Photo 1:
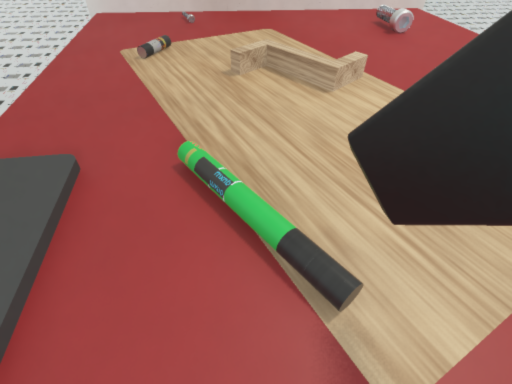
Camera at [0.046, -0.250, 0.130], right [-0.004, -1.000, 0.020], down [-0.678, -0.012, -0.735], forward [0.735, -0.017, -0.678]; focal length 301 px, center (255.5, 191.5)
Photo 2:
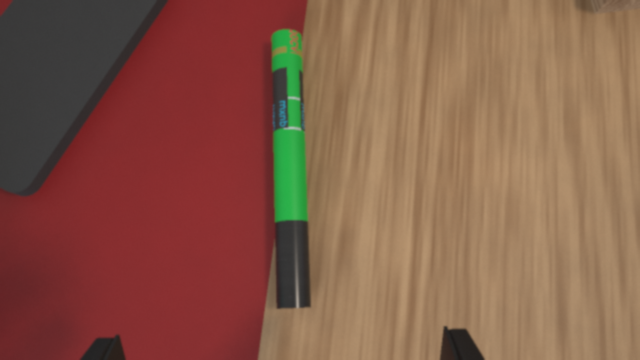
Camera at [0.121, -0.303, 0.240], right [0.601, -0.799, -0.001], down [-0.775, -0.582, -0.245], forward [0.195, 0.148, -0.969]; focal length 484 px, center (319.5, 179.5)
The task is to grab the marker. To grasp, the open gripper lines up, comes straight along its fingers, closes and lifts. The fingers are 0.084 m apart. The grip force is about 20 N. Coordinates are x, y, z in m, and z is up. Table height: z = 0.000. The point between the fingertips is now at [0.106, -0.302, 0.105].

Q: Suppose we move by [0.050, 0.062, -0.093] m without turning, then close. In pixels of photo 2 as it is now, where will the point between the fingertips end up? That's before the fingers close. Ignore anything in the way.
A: [260, 165]

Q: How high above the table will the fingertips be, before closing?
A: 0.012 m

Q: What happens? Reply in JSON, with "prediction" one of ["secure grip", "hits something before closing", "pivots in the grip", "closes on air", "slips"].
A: {"prediction": "secure grip"}
